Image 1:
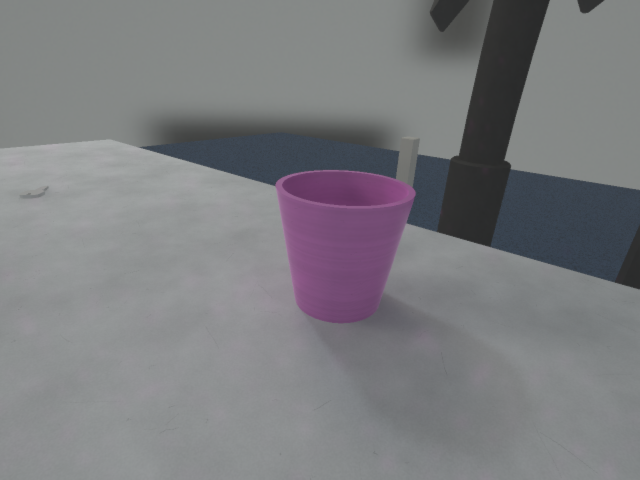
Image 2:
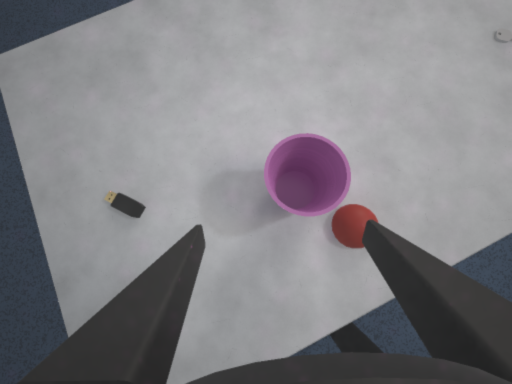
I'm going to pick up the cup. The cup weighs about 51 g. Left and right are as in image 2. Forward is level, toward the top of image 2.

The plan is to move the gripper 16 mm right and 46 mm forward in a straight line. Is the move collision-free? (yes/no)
yes
